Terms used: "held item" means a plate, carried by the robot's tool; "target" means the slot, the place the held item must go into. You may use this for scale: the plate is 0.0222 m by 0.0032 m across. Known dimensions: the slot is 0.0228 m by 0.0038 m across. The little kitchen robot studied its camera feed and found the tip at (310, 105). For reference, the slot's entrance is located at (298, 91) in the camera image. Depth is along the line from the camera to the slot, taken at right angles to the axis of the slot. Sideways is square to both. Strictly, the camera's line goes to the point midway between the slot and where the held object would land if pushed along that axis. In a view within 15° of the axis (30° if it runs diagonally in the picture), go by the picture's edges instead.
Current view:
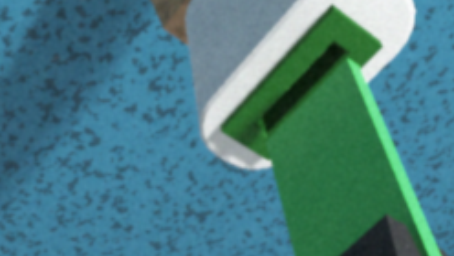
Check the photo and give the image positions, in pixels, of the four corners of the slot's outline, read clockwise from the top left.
(333, 43), (347, 53), (267, 135), (253, 126)

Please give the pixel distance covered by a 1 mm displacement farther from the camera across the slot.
4.2

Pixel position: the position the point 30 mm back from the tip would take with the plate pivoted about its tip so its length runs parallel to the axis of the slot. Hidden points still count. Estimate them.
(340, 201)

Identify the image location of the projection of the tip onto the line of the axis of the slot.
(304, 110)

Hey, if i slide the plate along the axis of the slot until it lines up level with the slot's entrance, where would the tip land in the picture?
(304, 85)

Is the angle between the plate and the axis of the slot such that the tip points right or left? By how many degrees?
left, 1°

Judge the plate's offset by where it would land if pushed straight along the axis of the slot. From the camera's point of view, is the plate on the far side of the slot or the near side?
The near side

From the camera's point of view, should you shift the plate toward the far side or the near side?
The far side

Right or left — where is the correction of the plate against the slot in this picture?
Left

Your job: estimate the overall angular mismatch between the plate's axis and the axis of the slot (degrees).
1°
